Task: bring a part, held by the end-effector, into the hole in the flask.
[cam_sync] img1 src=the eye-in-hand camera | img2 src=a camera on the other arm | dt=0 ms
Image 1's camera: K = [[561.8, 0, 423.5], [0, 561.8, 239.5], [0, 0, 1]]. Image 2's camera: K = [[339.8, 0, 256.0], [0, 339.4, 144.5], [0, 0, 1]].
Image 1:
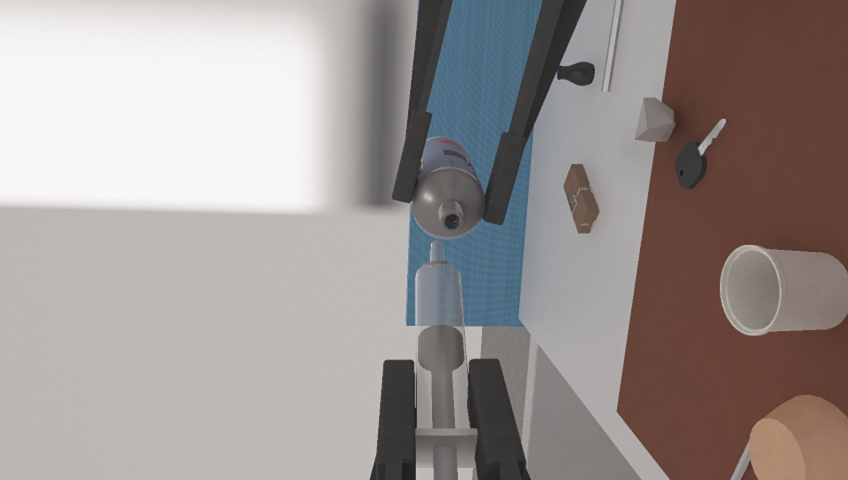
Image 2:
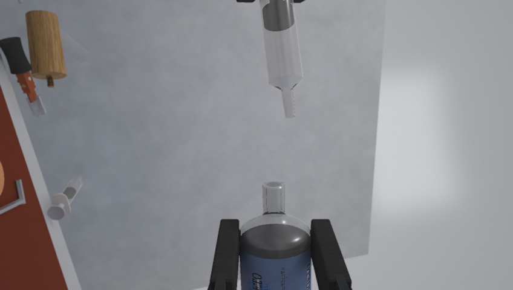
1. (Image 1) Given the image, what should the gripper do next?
Swing the part's back end 4.3 degrees to the right and 20.3 degrees toward the viewer, pivoting on its tip. Move the part 6 mm to the right and 2 mm away from the viewer. Then guide it straight in.
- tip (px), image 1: [436, 244]
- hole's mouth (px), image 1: [452, 221]
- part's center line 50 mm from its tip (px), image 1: [442, 390]
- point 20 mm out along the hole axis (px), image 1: [457, 243]
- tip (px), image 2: [290, 117]
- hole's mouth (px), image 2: [273, 184]
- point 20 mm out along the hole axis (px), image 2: [272, 131]
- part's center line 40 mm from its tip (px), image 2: [277, 11]
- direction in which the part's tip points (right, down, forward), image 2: [0.10, 0.99, -0.14]
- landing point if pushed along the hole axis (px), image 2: [291, 183]
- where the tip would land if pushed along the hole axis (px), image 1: [433, 218]
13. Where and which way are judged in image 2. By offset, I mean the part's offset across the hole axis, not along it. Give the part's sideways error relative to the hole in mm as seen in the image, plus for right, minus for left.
+7 mm
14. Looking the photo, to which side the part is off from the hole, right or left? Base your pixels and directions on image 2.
Right
